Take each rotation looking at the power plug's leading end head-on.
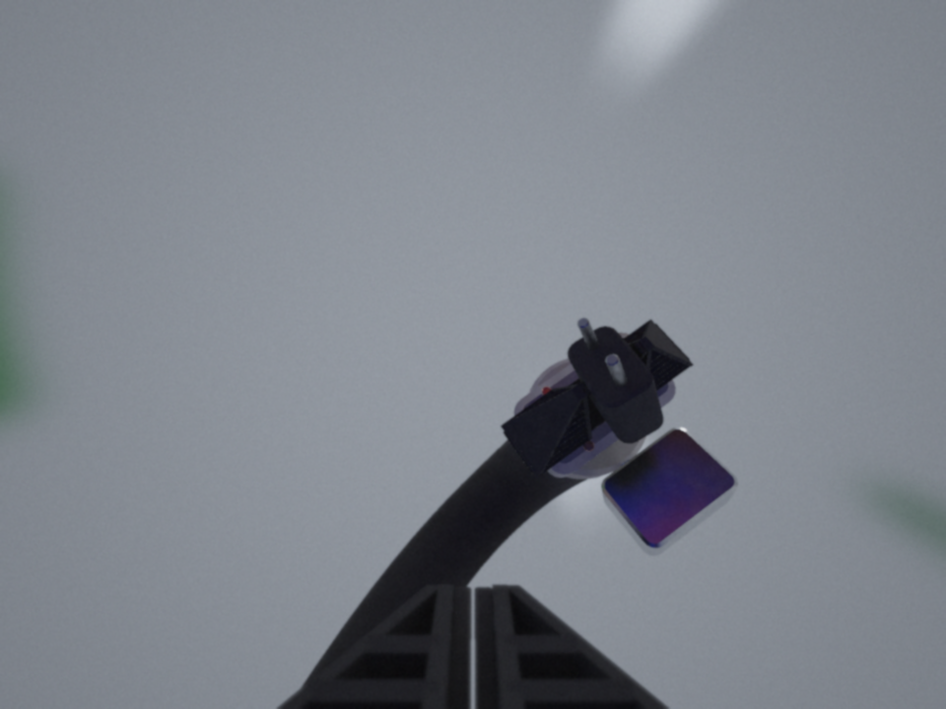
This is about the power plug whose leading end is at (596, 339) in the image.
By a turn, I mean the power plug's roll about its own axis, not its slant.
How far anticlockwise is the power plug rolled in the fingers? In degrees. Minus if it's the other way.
-9.2

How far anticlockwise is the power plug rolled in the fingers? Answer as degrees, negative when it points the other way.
-9.2

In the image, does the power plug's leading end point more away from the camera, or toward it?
toward
